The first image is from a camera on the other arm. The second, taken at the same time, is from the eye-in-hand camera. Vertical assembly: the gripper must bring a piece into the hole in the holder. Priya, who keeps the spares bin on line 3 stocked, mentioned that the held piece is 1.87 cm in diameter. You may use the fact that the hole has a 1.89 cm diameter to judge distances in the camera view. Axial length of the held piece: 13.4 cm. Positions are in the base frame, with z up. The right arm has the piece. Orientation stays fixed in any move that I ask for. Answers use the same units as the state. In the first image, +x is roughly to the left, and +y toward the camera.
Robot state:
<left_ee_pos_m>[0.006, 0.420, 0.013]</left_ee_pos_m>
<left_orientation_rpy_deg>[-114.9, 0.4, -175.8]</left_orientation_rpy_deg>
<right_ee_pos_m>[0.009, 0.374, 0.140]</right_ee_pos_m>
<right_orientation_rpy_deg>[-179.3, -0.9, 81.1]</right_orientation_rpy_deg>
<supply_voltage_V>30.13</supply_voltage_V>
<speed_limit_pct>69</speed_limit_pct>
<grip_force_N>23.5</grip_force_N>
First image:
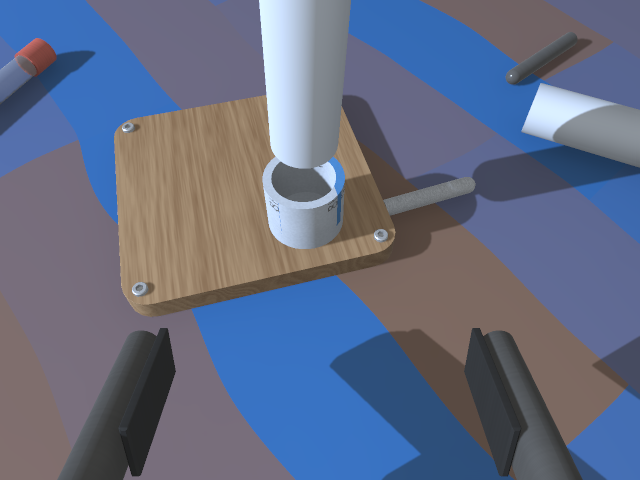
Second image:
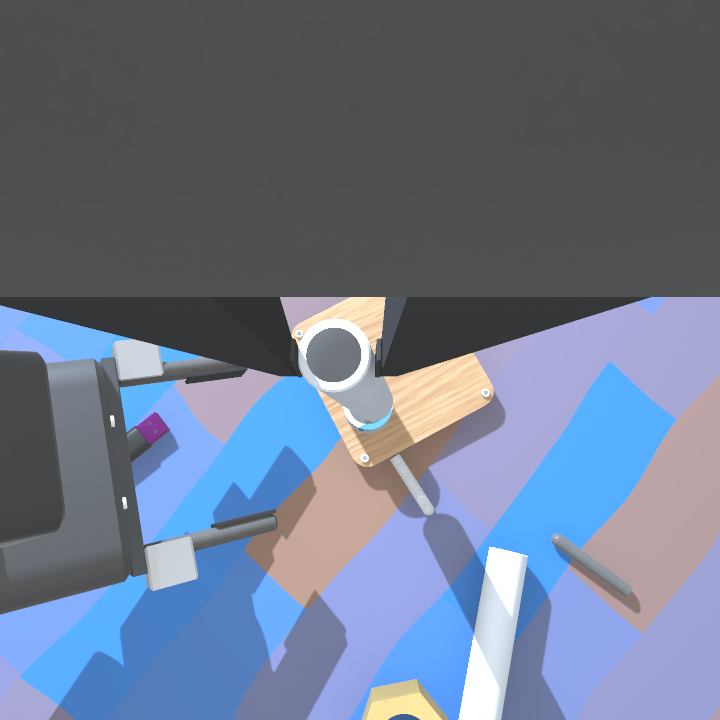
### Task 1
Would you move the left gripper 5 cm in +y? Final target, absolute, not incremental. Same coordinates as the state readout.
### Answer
[0.006, 0.470, 0.013]

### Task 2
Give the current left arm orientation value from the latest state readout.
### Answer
[-114.9, 0.4, -175.8]
